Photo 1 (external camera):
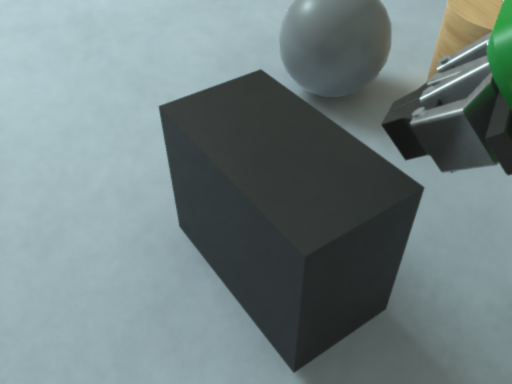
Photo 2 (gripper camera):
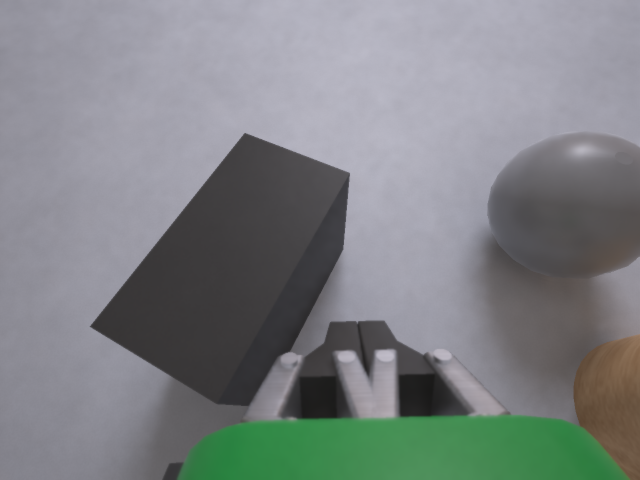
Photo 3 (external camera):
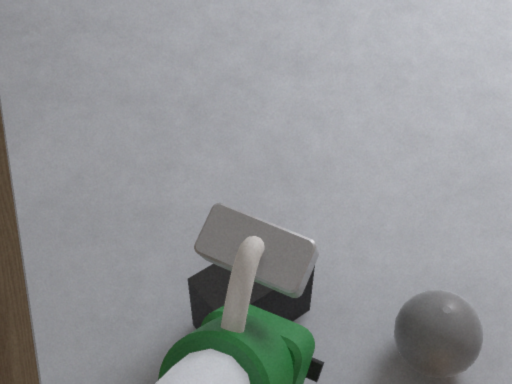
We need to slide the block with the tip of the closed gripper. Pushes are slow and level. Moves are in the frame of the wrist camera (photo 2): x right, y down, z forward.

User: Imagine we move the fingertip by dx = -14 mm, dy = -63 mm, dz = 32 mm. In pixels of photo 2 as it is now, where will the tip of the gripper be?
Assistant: (316, 175)

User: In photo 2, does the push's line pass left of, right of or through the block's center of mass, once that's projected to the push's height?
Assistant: Right of it

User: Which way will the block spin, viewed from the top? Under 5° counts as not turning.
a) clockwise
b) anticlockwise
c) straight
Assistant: b

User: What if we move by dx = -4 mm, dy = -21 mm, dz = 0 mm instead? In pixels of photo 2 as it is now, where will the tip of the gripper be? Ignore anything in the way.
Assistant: (345, 280)

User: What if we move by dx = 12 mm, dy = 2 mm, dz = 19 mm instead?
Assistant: (383, 334)

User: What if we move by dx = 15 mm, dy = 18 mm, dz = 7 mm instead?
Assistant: (396, 387)

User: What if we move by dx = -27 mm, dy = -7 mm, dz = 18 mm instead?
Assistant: (282, 311)

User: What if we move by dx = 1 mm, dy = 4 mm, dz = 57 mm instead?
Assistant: (346, 316)

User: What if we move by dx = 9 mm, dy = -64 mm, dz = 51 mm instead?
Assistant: (363, 180)

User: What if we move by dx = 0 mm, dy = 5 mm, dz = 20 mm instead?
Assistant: (351, 340)
